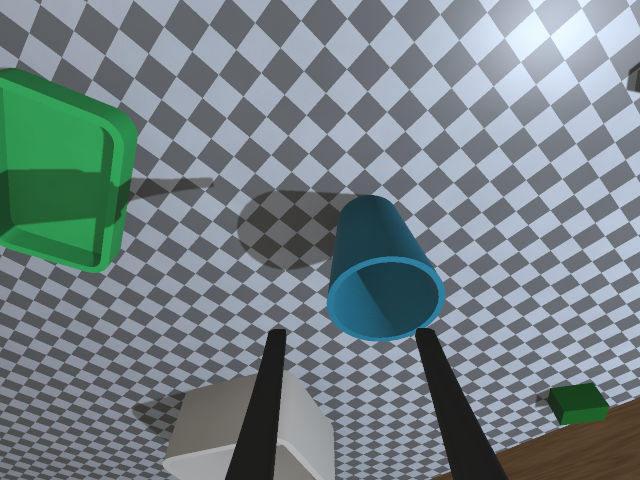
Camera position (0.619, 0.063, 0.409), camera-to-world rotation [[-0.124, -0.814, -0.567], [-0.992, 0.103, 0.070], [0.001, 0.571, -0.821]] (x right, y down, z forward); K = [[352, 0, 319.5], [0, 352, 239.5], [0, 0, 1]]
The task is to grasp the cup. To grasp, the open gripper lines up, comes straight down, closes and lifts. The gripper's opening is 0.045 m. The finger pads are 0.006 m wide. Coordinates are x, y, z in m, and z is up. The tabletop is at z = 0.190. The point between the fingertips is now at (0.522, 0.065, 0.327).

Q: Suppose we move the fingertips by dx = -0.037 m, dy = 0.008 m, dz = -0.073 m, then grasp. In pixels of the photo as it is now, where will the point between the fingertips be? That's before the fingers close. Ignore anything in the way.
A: (333, 277)

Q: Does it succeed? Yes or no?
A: Yes

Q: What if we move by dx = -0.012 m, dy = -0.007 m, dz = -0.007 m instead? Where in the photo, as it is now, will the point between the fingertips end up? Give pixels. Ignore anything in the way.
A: (370, 336)

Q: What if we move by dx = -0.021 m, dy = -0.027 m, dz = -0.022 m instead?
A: (413, 319)

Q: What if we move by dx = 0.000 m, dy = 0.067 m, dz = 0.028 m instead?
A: (129, 427)

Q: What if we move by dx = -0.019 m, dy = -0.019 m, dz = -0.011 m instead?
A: (400, 339)

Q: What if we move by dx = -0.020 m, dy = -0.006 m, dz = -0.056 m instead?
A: (357, 271)

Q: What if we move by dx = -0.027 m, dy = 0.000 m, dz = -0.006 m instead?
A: (354, 365)

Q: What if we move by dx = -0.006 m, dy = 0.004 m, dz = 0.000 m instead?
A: (341, 344)

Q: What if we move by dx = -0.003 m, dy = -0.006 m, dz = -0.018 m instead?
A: (363, 300)
